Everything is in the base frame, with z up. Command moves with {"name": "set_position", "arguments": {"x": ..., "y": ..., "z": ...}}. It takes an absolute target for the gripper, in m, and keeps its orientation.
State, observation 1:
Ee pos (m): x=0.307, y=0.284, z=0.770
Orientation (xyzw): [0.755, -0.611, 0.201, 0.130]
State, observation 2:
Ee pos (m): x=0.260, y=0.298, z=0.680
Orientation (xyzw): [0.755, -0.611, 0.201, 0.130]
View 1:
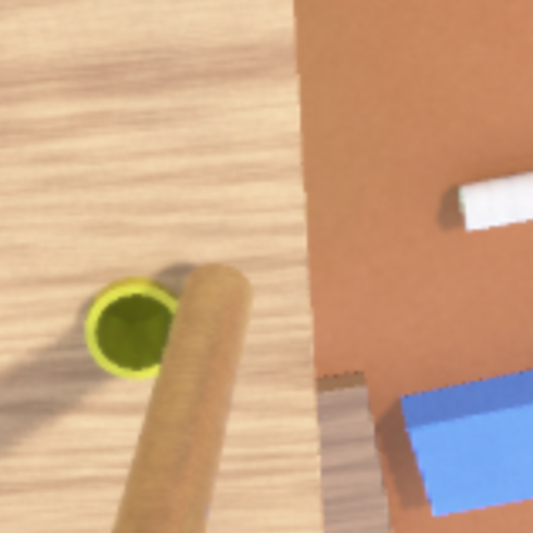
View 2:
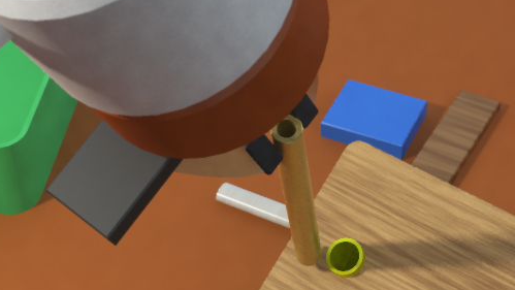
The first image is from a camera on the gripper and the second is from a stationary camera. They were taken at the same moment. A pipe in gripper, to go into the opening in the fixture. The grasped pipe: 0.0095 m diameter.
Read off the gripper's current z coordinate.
0.680 m
